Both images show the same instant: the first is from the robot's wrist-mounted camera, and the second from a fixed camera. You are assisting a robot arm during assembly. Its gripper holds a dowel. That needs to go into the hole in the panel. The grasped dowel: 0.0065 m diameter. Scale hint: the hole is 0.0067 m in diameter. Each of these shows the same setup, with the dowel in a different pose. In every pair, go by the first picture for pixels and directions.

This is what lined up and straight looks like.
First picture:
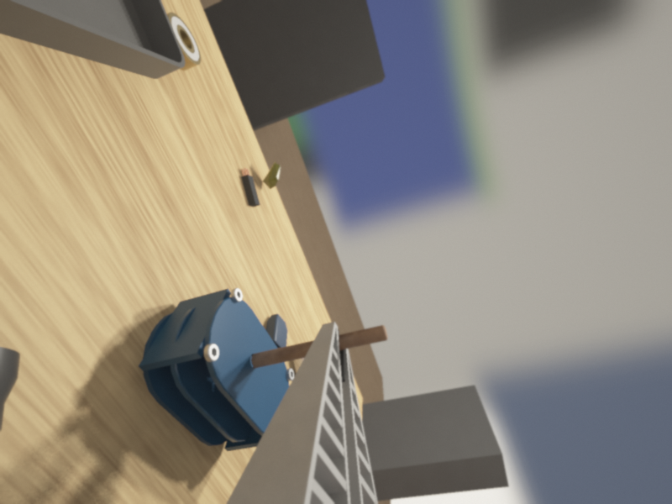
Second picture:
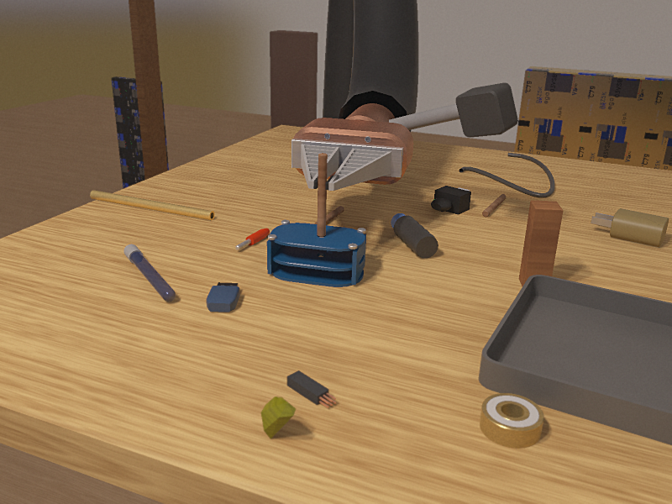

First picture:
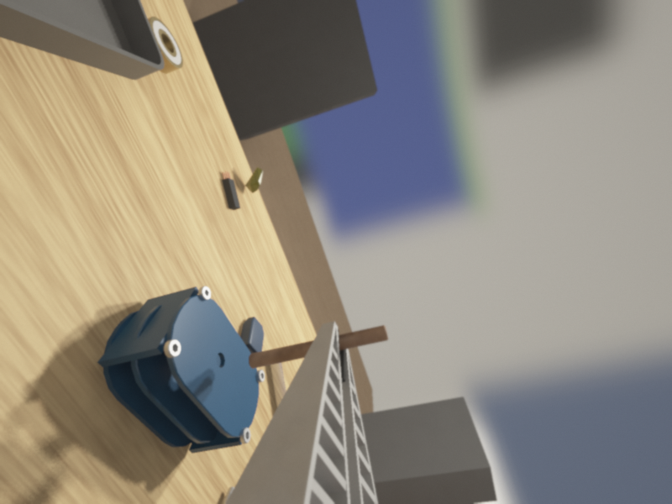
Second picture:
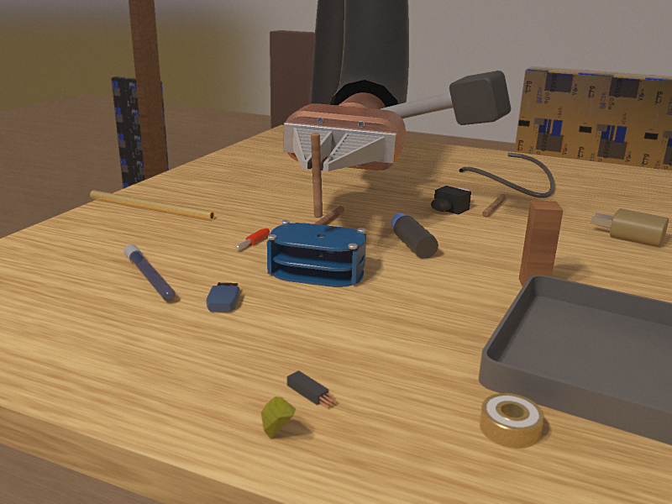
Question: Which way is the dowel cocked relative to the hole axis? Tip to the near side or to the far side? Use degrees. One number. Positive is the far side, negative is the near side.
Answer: -3
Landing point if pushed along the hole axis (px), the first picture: (222, 367)
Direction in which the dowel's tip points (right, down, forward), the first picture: [-0.96, 0.24, 0.12]

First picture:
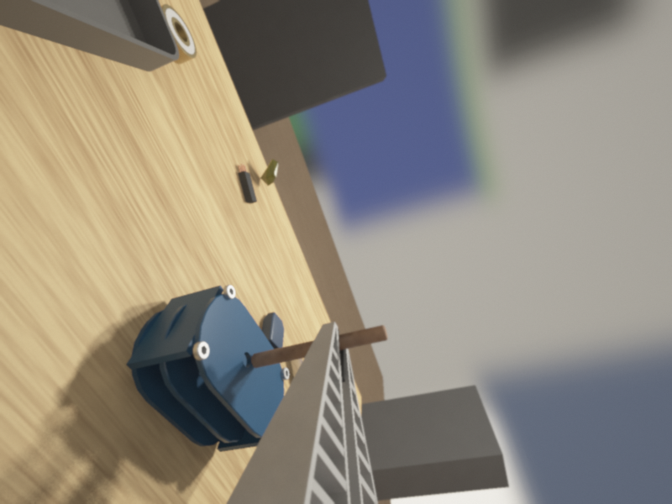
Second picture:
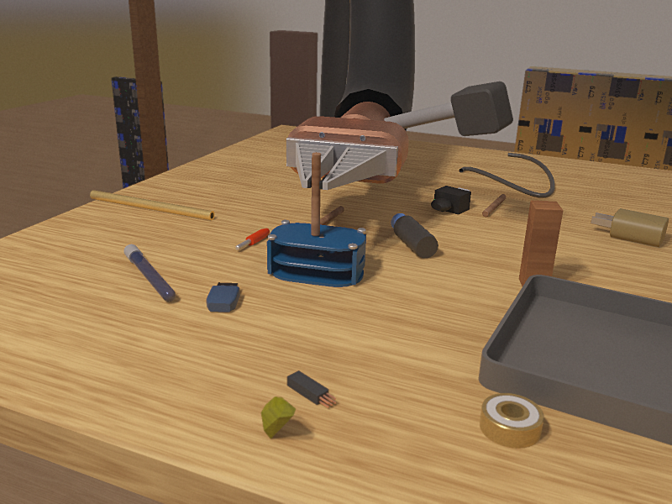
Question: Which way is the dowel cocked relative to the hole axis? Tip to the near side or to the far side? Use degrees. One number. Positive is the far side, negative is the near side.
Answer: 0
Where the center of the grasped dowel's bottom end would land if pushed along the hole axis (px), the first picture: (252, 361)
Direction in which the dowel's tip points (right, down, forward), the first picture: [-0.94, 0.26, 0.20]

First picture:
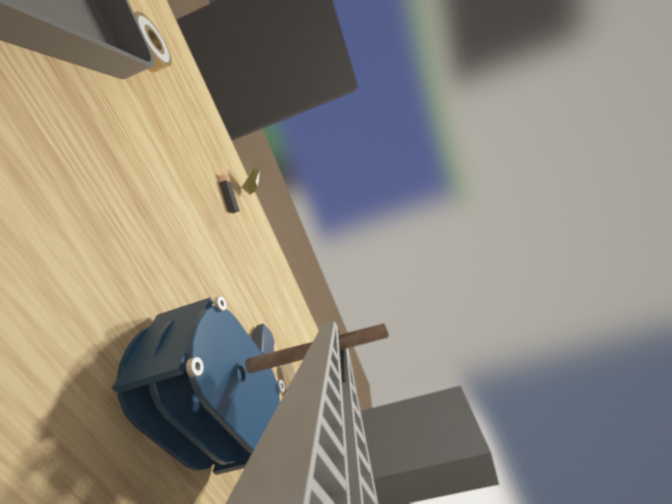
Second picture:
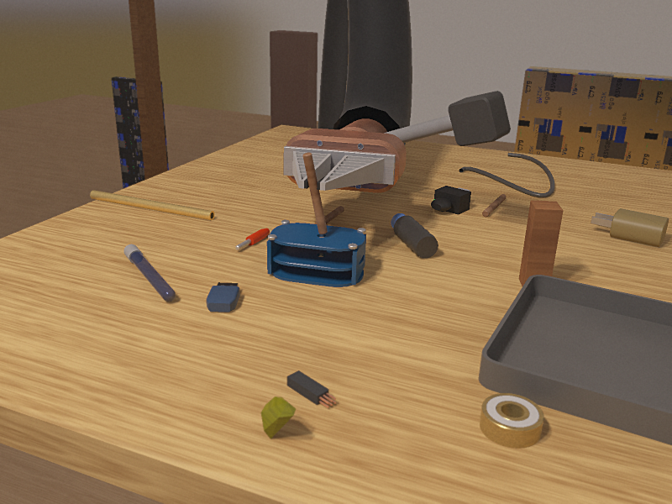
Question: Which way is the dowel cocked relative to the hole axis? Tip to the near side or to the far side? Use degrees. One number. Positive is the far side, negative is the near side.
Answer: -12
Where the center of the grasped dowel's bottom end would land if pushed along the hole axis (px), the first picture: (240, 368)
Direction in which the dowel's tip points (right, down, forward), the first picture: [-0.97, 0.23, -0.06]
